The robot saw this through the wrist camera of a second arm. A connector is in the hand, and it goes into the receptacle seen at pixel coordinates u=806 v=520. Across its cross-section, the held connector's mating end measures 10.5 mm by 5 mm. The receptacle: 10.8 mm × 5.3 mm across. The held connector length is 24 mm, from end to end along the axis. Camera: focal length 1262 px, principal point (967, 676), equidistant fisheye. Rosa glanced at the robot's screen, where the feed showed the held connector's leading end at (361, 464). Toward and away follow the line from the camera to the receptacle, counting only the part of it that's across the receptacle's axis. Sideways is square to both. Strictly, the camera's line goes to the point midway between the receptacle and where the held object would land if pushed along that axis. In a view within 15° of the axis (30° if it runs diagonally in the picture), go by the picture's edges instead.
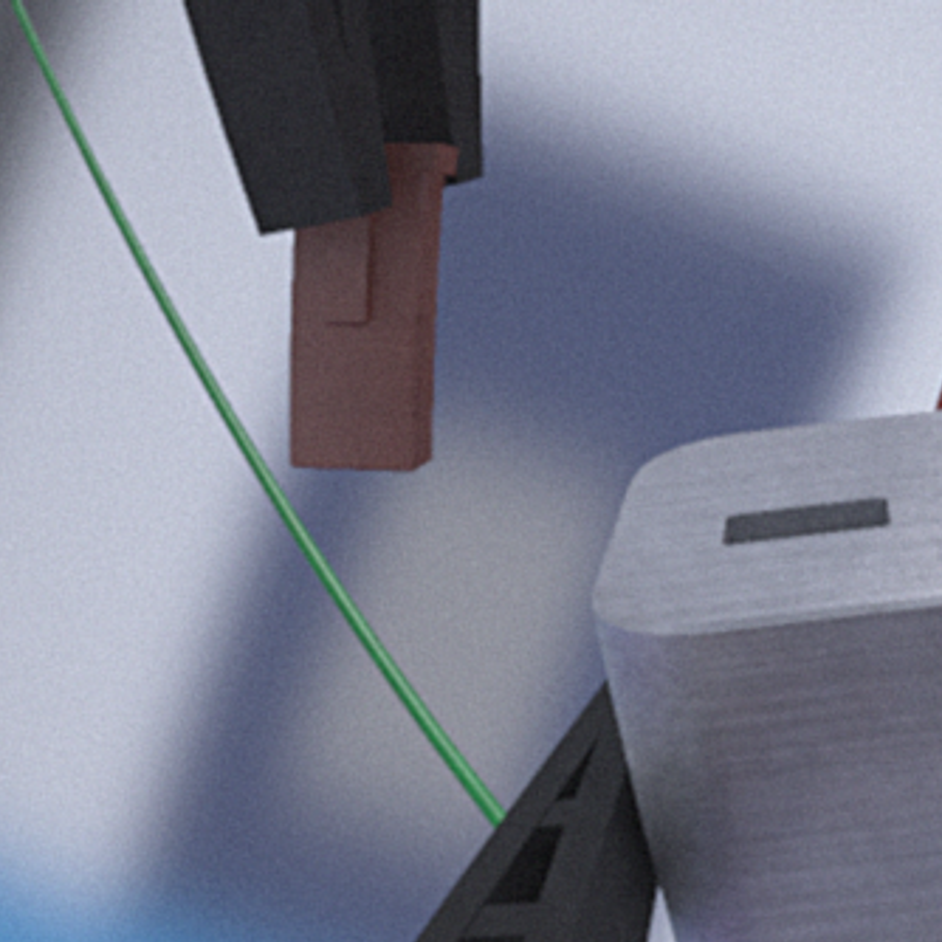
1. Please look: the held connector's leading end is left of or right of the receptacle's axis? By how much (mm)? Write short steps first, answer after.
Tip at (361, 464), receptacle at (806, 520)
Gap along the axis ≈ 4.5 mm
Pushed straight in, it lands at (375, 519)
Its miss has a component of 421.3 px left
Scale that way ≈ 14.04 px/mm
Offset = 421.3 / 14.04 = 30.0 mm
So: 30.0 mm left
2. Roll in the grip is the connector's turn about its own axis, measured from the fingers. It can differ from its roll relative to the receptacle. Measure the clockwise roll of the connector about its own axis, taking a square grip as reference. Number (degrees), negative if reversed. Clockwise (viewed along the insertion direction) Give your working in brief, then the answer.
Across its tip, its midline runs from (299, 462) to (424, 467)
Square in the fingers, that would run from (310, 459) to (415, 471)
So it's rolled about 17° counterclockwise
So: -17
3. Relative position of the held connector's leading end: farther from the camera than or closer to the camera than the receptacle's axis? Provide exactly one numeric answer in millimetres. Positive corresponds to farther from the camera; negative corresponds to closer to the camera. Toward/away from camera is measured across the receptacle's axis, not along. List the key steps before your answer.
Tip at (361, 464), receptacle at (806, 520)
Gap along the axis ≈ 4.5 mm
Pushed straight in, it lands at (375, 519)
Its miss has a component of 96.0 px farther from the camera
Scale that way ≈ 4.72 px/mm
Offset = 96.0 / 4.72 = 20.3 mm
So: 20.3
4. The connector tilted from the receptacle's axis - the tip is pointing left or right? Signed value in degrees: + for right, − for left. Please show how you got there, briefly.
Tip at (361, 464)
10 mm back along its center line: (362, 333)
If it were straight, that would be at (331, 339)
The difference has a component of 29.6 px right
At about 13.02 px/mm, that's 29.6 / 13.02 = 2.3 mm
Its tail end leans asin(2.3 / 10) = 13° that way, so its tip points left
So: -13
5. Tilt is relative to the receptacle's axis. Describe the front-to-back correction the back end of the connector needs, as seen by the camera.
Leaning toward the camera
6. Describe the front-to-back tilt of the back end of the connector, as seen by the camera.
Leaning away from the camera
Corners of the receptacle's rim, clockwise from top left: (726, 515), (886, 496), (891, 525), (721, 546)
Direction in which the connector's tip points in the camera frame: [-0.11, 0.94, 0.32]
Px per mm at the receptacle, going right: 15.1
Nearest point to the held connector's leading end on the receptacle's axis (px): (797, 454)
